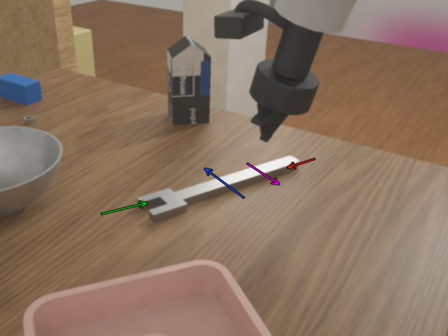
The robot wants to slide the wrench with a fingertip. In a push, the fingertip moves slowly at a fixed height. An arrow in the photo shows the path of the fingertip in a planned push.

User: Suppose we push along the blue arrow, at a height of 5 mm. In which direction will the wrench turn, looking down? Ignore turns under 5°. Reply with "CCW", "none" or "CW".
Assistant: CCW
